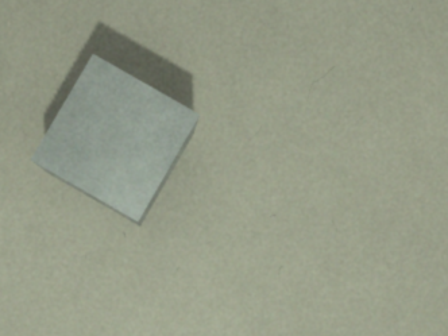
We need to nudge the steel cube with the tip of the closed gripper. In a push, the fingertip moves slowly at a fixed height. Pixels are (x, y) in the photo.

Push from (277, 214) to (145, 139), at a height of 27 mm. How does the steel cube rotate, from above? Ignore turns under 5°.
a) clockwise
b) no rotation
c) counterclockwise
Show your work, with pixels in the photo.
In the photo, it goes mostly left.
The center of mass is at (118, 145).
The push's line passes above the center of mass.
Pushing left, above the center of mass, turns it counterclockwise.
Answer: c
